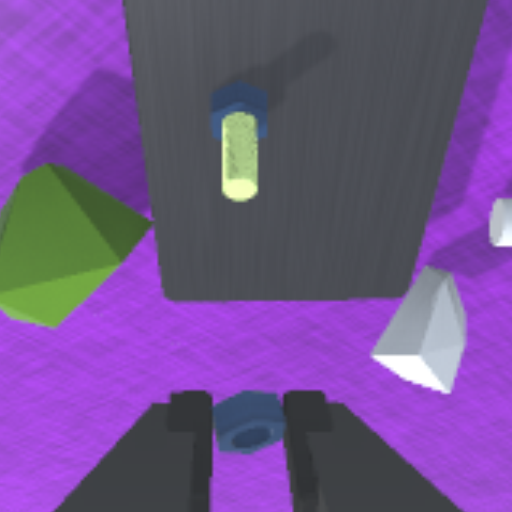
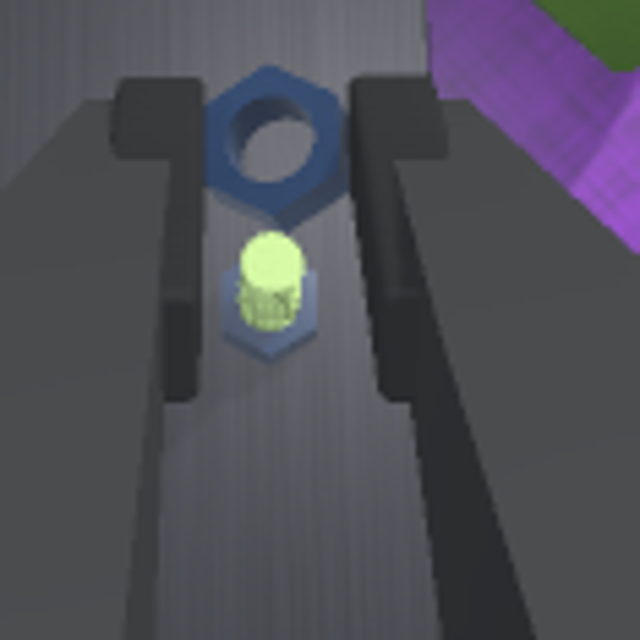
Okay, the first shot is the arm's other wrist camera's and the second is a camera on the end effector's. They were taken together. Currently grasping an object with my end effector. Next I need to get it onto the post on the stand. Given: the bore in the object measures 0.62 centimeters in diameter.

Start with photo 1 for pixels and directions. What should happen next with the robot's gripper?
Tilt the object's back end 13 deg left, pivoting on its leading end. Shift the object 5 mm away from the camera. Then push it straight on.
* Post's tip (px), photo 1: (240, 189)
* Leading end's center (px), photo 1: (243, 406)
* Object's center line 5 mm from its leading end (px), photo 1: (252, 437)
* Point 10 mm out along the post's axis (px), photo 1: (240, 238)
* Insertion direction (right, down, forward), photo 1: [0.00, -0.91, 0.42]
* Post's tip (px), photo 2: (271, 262)
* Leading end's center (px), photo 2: (284, 160)
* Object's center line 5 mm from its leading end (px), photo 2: (270, 138)
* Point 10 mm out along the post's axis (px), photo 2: (274, 231)
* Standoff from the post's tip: 43 mm
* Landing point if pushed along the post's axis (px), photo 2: (271, 310)
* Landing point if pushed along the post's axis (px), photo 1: (240, 171)
